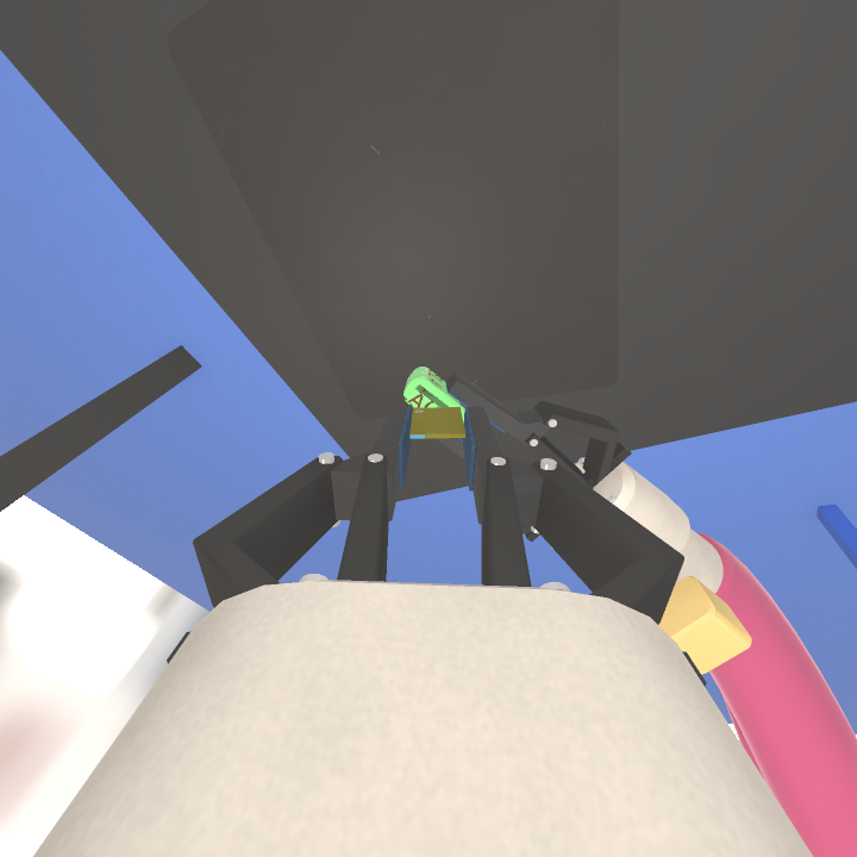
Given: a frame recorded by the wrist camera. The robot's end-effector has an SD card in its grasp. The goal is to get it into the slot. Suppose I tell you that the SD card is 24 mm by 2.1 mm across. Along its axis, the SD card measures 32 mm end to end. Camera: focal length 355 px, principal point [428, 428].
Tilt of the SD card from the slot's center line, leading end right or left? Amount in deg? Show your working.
Leading end at [436, 409]
30 mm back along its center line: [437, 434]
If it were straight, that would be at [436, 433]
The difference has a component of 1.4 px right
At about 2.31 px/mm, that's 1.4 / 2.31 = 0.6 mm
Its back end leans asin(0.6 / 30) = 1° that way, so its leading end points left
Final answer: left, 1°
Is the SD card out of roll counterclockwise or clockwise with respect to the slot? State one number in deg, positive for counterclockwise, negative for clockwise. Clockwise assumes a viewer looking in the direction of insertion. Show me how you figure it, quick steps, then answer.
Across its leading end, its midline runs from [413, 409] to [460, 409]
Matched to the slot, that would run from [418, 395] to [454, 422]
So it's rolled about 39° counterclockwise
Final answer: 39
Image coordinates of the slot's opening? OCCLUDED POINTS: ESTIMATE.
[436, 400]
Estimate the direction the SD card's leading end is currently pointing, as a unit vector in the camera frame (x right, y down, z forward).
[0.01, -0.41, 0.91]
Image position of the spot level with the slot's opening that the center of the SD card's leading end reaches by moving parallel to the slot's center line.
[436, 404]
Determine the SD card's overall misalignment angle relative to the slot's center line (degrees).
1°
